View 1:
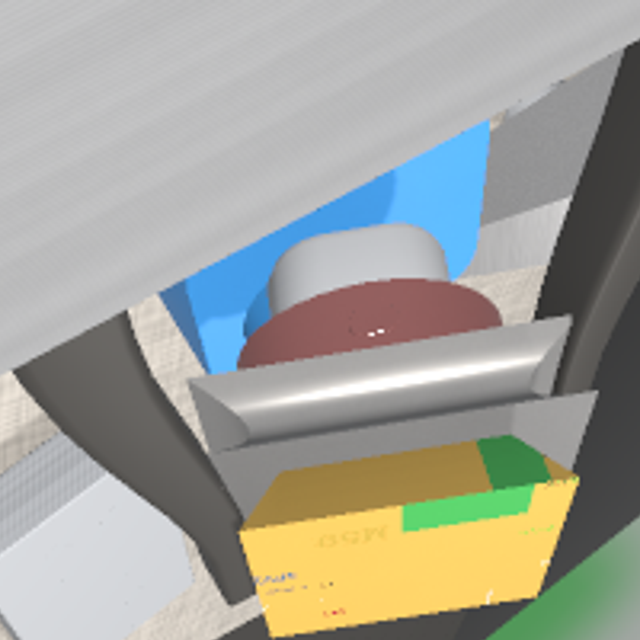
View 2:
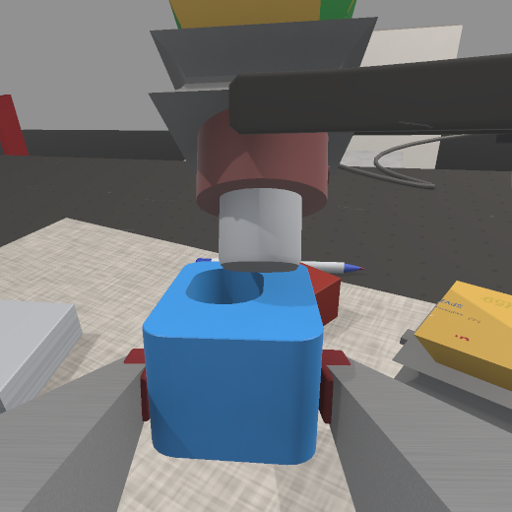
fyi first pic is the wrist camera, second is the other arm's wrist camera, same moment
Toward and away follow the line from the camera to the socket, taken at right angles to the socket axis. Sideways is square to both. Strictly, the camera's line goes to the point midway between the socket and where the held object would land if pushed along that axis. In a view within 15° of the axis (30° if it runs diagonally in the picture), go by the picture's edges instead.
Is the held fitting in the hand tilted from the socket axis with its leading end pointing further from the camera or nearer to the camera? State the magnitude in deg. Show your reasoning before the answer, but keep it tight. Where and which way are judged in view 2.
If it were straight, the held fitting would be seen about 74° from end-on
It's seen about 95° from end-on
Its tail end leans 95 - 74 = 21° further from the camera, so its leading end points nearer to the camera
Answer: 21° nearer
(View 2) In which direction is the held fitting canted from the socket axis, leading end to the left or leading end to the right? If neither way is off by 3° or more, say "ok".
ok
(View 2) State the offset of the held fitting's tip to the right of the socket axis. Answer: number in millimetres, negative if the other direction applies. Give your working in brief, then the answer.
Leading end at (259, 267), socket at (226, 284)
Gap along the axis ≈ 6.1 mm
Pushed straight in, it lands at (259, 290)
Its miss has a component of 33.0 px to the right
Scale that way ≈ 3.73 px/mm
Offset = 33.0 / 3.73 = 8.8 mm
Answer: 8.8
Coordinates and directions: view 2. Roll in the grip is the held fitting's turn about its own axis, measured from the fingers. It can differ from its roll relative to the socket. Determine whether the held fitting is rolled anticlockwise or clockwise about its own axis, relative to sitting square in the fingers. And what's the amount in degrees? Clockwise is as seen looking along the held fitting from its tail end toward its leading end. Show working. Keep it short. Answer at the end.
Across its leading end, its midline runs from (222, 267) to (297, 267)
Square in the fingers, that would run from (222, 267) to (297, 267)
So it's rolled about 0°
Answer: 0°
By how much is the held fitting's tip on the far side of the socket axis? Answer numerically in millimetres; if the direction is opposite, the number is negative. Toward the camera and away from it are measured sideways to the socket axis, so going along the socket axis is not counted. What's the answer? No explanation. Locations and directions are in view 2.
-5.2
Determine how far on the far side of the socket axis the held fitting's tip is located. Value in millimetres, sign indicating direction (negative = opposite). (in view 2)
-5.2
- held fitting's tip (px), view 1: (355, 271)
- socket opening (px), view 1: (319, 296)
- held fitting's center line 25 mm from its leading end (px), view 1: (376, 397)
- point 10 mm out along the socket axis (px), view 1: (345, 336)
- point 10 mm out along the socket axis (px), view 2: (225, 248)
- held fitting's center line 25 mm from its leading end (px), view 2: (261, 171)
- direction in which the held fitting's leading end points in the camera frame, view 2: [-0.02, 1.00, -0.03]
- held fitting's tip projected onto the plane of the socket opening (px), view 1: (338, 246)
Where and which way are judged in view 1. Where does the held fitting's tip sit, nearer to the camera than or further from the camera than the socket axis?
nearer
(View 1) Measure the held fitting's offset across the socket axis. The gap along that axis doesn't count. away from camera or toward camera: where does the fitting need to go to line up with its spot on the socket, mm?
away from camera, 7.0 mm
